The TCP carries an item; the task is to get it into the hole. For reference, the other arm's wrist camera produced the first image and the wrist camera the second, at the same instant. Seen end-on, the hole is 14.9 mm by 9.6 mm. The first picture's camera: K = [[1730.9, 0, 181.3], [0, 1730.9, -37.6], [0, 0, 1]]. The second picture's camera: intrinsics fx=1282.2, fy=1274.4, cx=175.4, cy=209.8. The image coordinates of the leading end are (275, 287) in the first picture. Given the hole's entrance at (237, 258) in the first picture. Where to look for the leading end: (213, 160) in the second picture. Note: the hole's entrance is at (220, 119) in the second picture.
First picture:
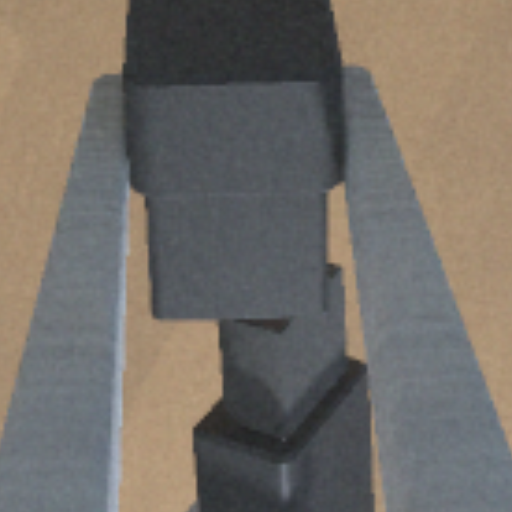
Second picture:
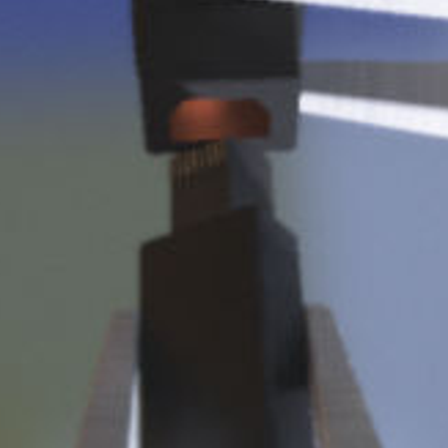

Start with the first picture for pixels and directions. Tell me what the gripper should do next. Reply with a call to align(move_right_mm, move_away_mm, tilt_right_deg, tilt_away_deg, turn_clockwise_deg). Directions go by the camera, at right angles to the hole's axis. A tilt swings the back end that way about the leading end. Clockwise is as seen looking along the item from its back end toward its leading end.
align(-4.0, -1.2, -2, 1, 32)
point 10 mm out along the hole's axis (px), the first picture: (239, 339)
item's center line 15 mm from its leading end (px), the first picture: (282, 405)
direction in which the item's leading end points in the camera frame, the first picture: [-0.07, -0.93, -0.37]
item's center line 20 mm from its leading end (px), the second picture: (219, 280)
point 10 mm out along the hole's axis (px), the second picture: (222, 175)
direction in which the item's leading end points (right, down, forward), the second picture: [-0.02, -0.86, 0.52]
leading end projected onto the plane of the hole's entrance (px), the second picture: (213, 136)
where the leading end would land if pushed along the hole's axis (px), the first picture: (274, 252)
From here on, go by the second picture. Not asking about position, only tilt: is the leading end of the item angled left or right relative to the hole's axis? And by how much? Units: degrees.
1 deg left
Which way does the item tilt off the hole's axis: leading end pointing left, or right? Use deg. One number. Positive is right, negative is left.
-1
